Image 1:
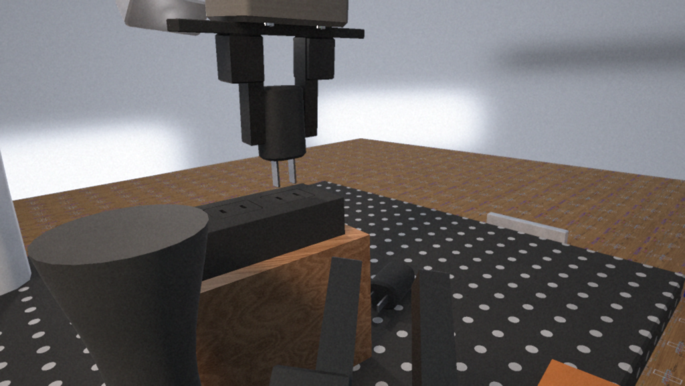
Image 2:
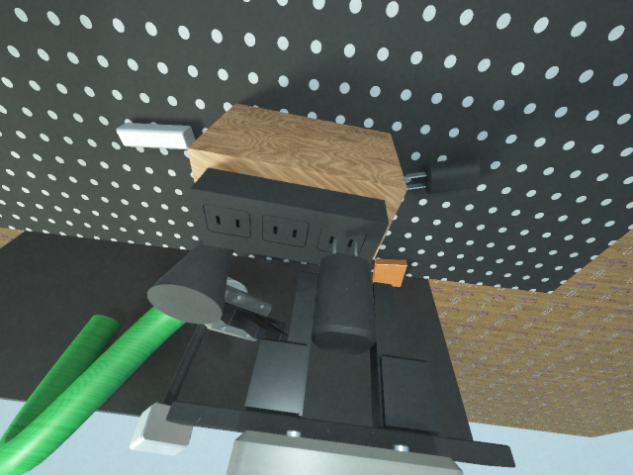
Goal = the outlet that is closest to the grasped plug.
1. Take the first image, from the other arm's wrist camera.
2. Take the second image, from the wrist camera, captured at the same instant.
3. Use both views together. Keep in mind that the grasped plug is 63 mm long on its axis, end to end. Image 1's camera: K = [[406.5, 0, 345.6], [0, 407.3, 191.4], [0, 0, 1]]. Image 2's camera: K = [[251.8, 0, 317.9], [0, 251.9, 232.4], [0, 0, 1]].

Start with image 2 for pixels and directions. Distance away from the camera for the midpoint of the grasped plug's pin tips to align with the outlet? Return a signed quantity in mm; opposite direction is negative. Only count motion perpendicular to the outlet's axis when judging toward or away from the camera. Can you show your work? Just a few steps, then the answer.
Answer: Image 2: tip at (344, 243), outlet at (340, 241)
Image 1: tip at (285, 184), outlet at (287, 196)
Let g be the gap along the axis, d the offset away from image 2's camera, and s the offset to the right in image 2
s ≈ 2.5 mm
In image 2 it looks 1.3 mm out along the axis: 0.7 g + 0.71 d - 0.01 s = 1.3
In image 1 it looks 7.6 mm out along the axis: 0.96 g - 0.22 d + 0.19 s = 7.6
Solving: g = 6.4 mm, d = -4.4 mm
So: 4.4
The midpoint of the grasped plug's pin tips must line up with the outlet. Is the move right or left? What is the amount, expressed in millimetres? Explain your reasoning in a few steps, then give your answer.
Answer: Tip at (344, 243), outlet at (340, 241)
Gap along the axis ≈ 6.4 mm
Pushed straight in, it lands at (344, 236)
Its miss has a component of 3.9 px right
Scale that way ≈ 1.53 px/mm
Offset = 3.9 / 1.53 = 2.5 mm
So: Left, 2.5 mm
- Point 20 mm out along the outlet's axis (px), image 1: (285, 166)
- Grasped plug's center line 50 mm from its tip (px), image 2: (343, 316)
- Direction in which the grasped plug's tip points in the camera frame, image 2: [0.09, -0.68, 0.73]
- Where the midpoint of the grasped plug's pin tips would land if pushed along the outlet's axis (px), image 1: (285, 194)
